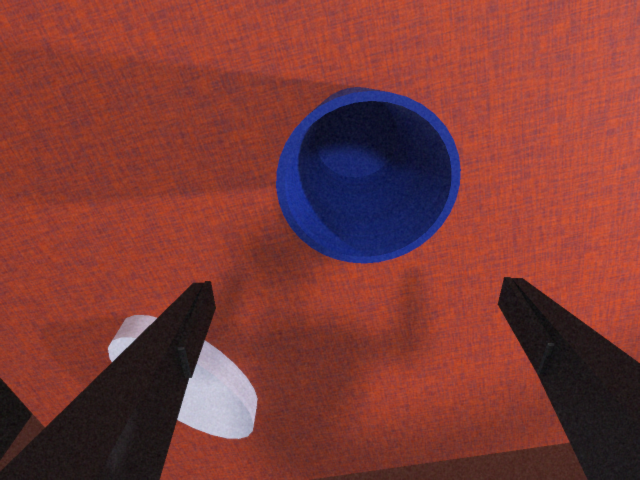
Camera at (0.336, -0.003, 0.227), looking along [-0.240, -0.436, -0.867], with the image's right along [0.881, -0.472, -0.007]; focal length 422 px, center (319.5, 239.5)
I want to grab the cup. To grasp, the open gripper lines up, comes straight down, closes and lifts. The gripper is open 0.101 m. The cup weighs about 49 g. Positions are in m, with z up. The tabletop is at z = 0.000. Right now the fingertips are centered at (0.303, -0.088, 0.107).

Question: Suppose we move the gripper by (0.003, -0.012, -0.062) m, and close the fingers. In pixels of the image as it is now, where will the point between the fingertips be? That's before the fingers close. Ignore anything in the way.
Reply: (363, 231)

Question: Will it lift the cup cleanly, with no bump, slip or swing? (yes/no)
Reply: no

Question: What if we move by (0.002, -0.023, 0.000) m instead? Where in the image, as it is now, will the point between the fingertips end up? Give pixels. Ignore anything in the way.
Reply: (388, 334)

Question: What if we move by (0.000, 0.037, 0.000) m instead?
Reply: (305, 209)

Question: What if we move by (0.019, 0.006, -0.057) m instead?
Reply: (379, 191)

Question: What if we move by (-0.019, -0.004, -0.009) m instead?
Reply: (314, 303)

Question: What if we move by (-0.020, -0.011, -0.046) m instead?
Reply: (321, 265)

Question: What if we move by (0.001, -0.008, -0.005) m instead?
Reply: (366, 298)

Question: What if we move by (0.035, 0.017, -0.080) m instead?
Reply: (395, 138)

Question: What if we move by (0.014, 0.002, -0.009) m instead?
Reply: (386, 257)
